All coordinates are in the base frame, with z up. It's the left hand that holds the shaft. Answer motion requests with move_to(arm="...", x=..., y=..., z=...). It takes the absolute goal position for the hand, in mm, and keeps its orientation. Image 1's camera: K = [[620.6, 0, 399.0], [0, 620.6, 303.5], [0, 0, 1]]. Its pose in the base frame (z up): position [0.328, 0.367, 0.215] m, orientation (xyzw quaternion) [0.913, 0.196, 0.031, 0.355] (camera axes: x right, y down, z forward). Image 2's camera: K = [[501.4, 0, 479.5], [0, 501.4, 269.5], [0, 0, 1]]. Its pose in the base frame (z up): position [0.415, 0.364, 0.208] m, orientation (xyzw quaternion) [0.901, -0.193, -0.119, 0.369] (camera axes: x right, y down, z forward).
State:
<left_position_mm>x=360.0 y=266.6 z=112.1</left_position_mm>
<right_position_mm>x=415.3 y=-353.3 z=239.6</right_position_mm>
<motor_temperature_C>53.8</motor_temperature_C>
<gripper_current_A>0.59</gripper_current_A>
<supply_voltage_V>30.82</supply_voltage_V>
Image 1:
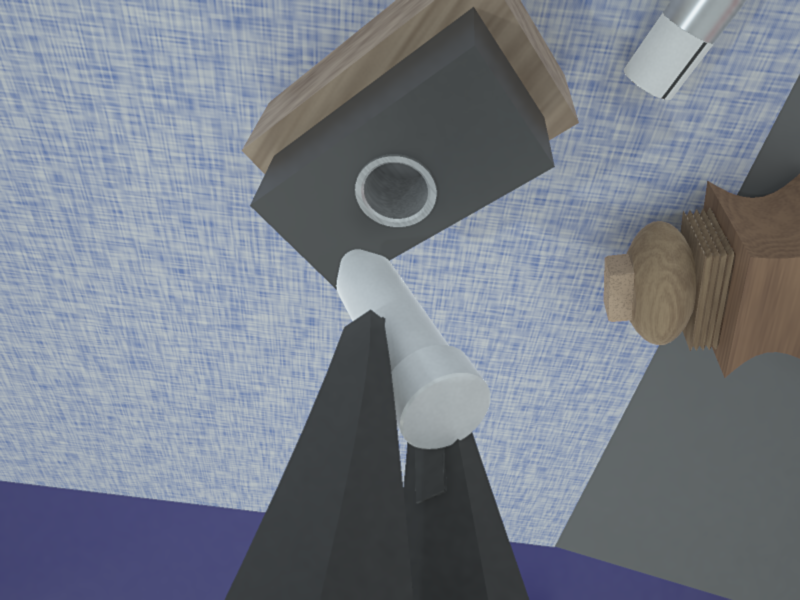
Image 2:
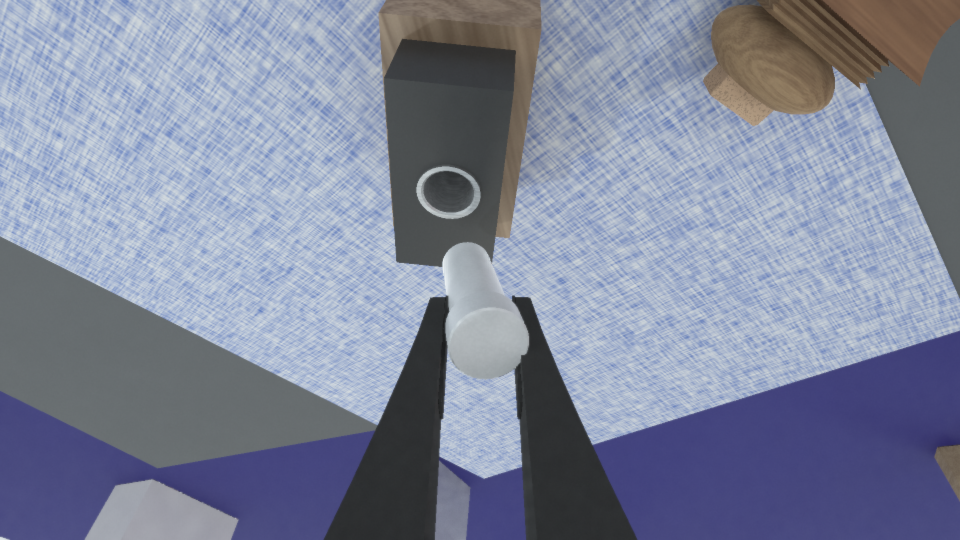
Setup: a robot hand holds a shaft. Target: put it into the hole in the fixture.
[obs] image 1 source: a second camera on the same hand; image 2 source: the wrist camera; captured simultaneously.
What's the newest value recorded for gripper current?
0.59 A

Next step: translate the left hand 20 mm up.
move_to(arm="left", x=360.0, y=266.6, z=132.1)
